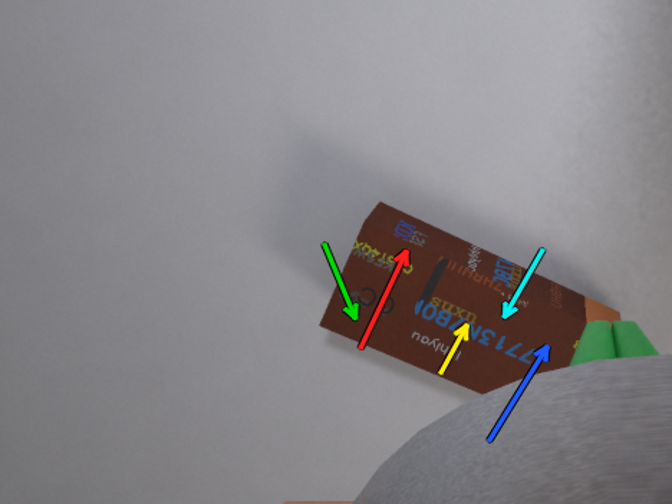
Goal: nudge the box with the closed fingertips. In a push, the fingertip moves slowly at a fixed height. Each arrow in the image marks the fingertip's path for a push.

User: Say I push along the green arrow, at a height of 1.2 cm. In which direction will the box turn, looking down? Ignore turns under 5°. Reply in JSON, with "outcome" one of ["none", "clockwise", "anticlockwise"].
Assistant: {"outcome": "anticlockwise"}
